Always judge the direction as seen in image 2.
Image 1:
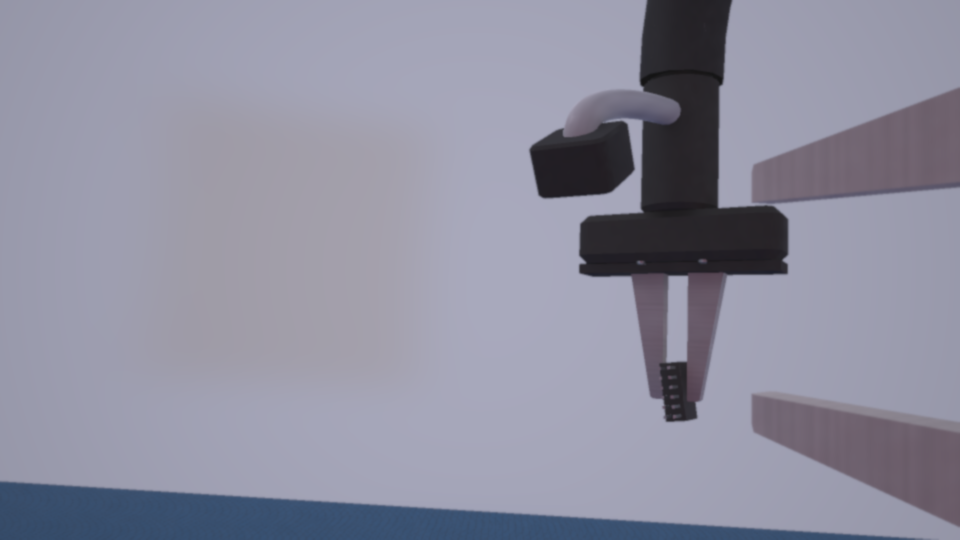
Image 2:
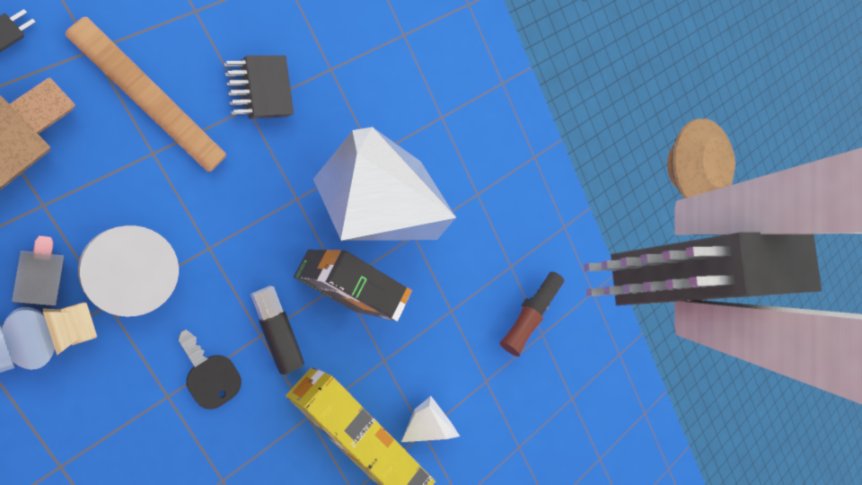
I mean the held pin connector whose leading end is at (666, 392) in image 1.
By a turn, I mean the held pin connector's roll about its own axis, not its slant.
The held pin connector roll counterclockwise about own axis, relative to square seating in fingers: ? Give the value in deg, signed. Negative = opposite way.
8
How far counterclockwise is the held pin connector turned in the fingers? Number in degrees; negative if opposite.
8
